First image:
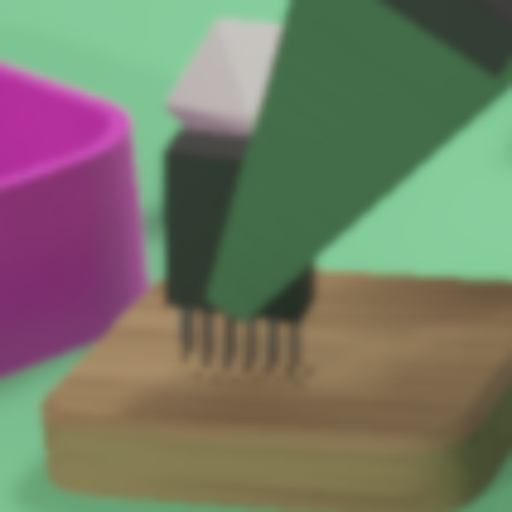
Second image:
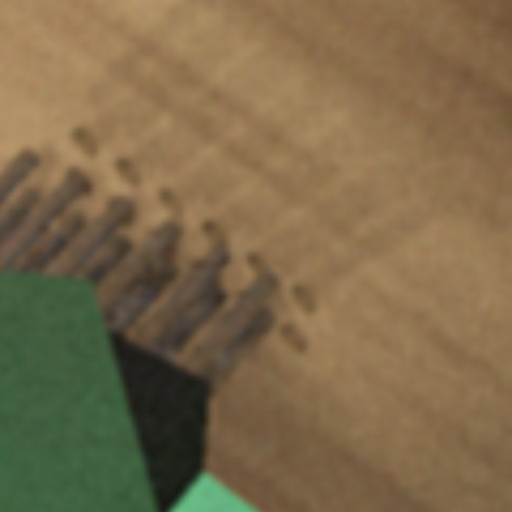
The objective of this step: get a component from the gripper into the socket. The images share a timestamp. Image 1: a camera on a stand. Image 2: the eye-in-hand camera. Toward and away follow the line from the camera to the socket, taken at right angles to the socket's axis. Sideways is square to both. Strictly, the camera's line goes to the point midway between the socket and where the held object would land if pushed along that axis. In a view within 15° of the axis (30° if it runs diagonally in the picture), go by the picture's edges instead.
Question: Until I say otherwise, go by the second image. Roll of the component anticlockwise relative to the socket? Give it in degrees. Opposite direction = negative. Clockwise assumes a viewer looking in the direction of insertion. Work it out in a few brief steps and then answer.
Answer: Across its tip, its midline runs from [31, 176] to [268, 297]
Matched to the socket, that would run from [31, 168] to [267, 304]
So it's rolled about 5° anticlockwise
Answer: 5
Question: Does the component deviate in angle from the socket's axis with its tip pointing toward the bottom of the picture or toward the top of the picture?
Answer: up
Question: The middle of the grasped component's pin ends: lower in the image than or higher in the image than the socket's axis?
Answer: higher
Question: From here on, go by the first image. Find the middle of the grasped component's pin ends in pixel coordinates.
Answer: [240, 363]
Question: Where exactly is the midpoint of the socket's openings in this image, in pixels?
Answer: [253, 372]
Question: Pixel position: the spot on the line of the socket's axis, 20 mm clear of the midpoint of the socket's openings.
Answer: [235, 206]
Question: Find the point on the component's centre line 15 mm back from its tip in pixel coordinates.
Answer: [239, 244]
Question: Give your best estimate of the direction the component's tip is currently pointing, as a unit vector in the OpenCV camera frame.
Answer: [0.01, 0.97, 0.25]
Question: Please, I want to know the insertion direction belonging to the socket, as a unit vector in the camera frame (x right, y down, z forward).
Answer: [0.10, 0.98, 0.14]
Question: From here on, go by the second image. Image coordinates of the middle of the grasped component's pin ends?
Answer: [148, 235]
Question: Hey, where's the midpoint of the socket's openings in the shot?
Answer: [187, 240]
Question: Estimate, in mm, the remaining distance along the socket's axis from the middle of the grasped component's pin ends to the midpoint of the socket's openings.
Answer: 1.1 mm
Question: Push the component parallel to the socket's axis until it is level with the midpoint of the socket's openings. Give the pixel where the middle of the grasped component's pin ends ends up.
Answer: [163, 223]
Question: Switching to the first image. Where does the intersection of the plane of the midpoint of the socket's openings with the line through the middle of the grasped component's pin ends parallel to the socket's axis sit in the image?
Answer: [241, 372]
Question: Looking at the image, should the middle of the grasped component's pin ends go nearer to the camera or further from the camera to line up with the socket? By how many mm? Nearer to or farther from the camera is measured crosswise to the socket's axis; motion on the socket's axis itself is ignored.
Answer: nearer, 0.5 mm
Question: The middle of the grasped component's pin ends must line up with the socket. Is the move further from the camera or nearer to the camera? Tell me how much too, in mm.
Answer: nearer, 0.5 mm
